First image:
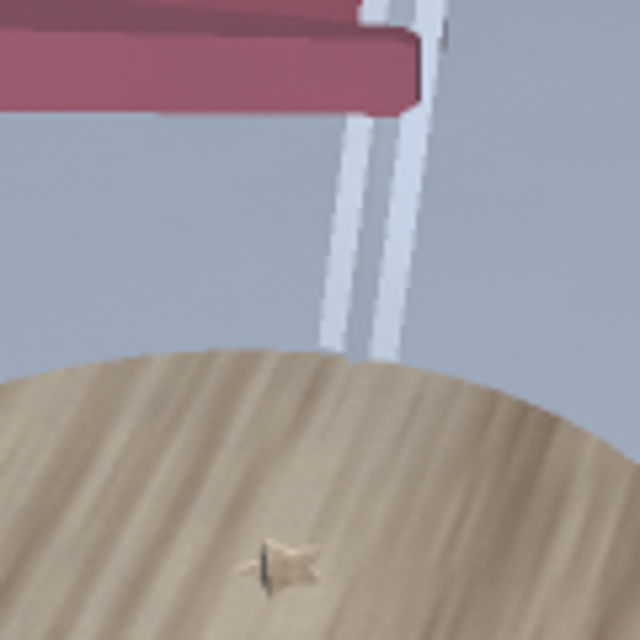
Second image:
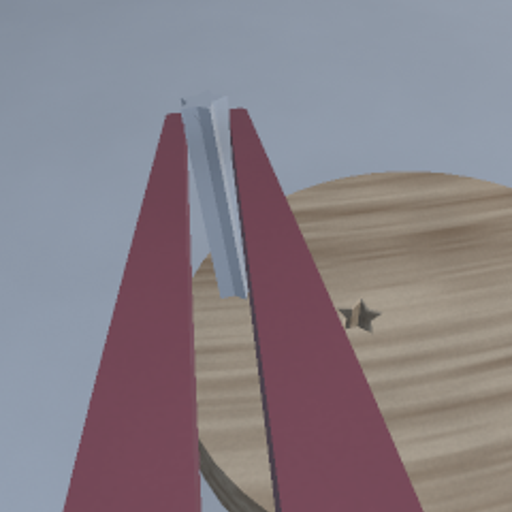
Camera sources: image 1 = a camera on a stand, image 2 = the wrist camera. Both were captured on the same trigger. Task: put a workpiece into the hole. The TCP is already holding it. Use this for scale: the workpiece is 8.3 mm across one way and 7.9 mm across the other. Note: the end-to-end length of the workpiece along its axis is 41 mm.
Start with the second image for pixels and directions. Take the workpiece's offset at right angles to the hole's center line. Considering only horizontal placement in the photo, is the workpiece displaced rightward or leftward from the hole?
It's displaced leftward.
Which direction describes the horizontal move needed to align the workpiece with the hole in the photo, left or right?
Right
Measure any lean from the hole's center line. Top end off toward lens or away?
away
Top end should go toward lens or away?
toward
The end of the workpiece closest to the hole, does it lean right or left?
It leans right.
